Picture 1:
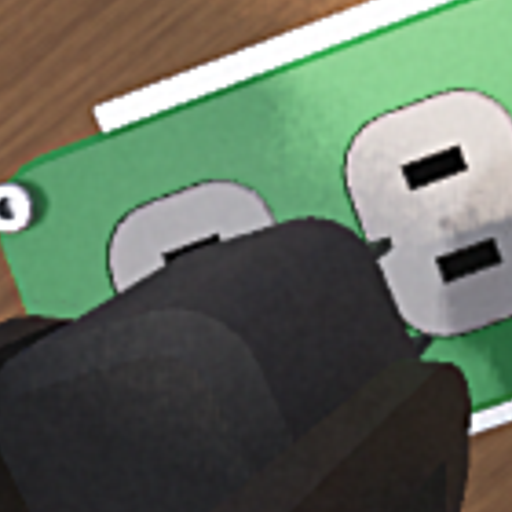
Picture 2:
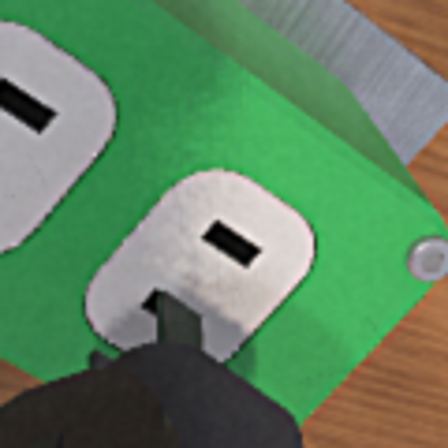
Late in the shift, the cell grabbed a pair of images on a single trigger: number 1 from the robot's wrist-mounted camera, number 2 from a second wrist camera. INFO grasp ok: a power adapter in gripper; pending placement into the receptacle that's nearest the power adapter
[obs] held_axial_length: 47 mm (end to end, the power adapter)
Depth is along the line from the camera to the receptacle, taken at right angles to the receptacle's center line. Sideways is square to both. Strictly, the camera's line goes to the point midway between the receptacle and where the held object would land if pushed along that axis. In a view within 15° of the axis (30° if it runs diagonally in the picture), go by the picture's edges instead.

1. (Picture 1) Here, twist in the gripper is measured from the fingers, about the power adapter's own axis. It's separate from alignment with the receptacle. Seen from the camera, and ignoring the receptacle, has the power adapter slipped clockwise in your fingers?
No

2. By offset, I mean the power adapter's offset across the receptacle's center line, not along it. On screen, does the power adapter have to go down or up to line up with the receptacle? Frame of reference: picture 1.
Up

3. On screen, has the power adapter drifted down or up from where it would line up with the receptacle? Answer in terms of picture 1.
Down

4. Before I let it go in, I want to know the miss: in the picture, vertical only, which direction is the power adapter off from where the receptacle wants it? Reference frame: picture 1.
Down

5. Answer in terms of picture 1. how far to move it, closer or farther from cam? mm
closer, 7 mm

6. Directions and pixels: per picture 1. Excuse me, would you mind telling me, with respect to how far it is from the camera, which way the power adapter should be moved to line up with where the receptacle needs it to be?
Nearer the camera

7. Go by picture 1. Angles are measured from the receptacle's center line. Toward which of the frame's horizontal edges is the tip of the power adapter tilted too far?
Toward the top edge
